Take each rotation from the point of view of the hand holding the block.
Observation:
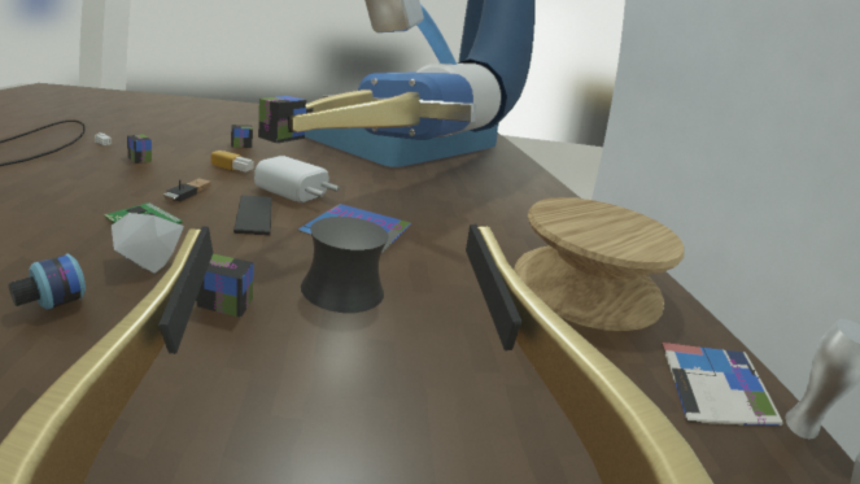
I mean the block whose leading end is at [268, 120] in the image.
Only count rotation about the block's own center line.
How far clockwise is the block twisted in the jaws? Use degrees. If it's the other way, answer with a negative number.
-6
